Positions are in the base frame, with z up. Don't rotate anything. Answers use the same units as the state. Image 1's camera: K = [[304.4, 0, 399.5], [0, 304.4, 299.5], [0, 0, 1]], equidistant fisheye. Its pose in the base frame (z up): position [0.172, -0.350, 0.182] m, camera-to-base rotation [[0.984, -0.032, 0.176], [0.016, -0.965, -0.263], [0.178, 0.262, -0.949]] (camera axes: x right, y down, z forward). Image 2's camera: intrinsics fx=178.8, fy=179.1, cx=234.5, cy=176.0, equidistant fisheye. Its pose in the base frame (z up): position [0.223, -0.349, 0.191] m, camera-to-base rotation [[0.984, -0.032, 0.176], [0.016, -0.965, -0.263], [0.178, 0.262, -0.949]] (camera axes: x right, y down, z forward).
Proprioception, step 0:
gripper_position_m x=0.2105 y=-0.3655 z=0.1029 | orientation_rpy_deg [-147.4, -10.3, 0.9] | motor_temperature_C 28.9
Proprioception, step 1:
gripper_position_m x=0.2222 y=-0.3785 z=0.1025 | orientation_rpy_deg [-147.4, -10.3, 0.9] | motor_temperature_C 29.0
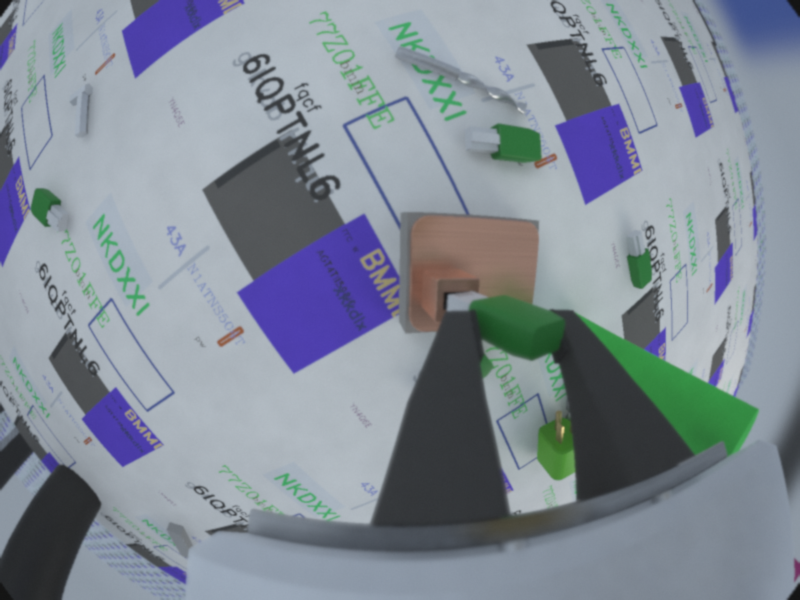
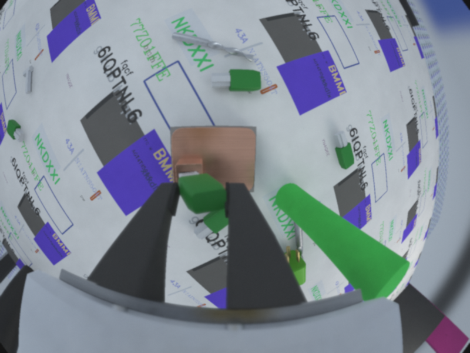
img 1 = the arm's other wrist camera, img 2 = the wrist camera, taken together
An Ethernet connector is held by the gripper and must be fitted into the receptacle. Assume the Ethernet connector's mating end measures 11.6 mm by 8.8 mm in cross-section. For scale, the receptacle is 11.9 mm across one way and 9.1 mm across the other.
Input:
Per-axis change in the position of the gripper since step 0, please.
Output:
x=0.0117 y=-0.0130 z=-0.0004
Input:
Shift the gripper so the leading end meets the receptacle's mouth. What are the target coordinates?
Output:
x=0.2227 y=-0.3790 z=0.0996
